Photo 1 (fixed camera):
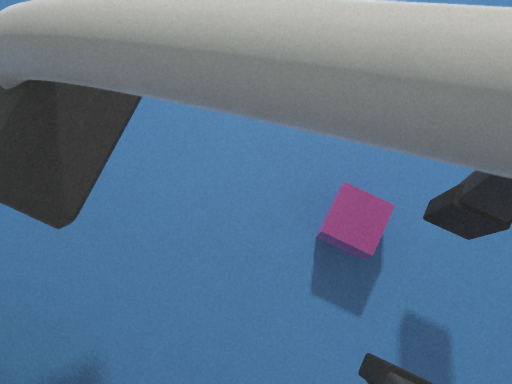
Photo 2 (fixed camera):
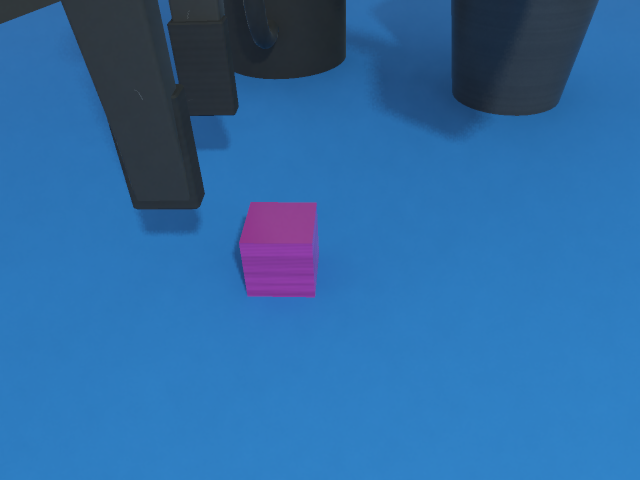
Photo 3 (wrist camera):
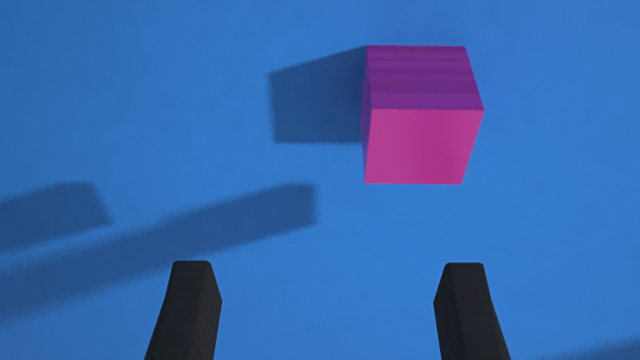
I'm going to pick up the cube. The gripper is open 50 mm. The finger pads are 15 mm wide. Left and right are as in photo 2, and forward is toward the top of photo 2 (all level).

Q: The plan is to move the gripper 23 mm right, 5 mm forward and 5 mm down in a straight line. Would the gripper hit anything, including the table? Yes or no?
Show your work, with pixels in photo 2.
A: Path of the gripper's tip: (194, 150) to (268, 154)
Height above the table: 36 mm to 31 mm
Nothing is in the way.
Answer: No
